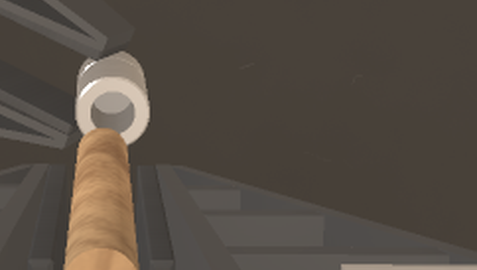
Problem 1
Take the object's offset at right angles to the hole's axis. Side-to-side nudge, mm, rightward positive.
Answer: 2.0 mm
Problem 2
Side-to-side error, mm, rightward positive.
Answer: -2.0 mm
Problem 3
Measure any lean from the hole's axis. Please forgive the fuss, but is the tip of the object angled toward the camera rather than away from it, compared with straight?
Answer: No
